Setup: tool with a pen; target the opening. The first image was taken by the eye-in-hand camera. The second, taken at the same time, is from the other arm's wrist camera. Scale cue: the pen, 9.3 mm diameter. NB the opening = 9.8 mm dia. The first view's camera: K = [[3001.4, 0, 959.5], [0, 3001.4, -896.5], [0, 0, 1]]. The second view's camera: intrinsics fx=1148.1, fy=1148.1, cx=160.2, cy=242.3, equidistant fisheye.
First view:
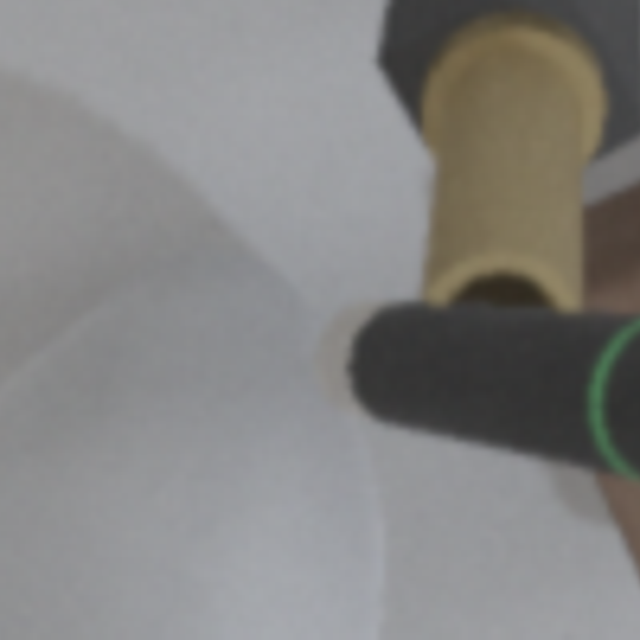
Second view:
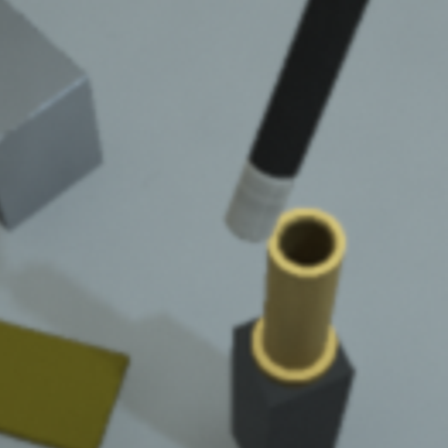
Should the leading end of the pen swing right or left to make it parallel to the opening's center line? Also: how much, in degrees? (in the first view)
right, 12.9°
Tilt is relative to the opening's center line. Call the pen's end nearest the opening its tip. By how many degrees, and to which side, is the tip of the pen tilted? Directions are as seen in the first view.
12.9° to the left
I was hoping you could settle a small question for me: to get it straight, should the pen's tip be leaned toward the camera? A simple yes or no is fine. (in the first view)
Yes
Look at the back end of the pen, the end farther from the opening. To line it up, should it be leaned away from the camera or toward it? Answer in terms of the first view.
Away
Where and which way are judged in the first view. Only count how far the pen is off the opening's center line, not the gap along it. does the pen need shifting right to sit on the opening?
yes
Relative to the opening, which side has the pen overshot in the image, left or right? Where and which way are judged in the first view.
Left
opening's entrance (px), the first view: (498, 331)
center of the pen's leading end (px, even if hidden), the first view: (367, 358)
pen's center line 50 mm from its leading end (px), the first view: (512, 378)
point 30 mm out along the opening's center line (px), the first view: (485, 526)
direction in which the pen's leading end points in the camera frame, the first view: [-0.38, 0.33, 0.86]
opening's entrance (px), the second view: (306, 241)
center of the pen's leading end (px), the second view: (247, 229)
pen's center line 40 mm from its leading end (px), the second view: (322, 38)
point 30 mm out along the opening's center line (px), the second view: (317, 148)
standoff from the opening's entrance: 3 mm
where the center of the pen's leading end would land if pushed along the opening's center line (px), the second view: (246, 237)
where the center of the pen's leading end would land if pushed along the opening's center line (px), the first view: (369, 340)
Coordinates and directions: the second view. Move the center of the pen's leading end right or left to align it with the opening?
right
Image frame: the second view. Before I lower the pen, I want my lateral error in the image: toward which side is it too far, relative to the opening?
The left.
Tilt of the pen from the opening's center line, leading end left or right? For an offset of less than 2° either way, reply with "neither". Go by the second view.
left
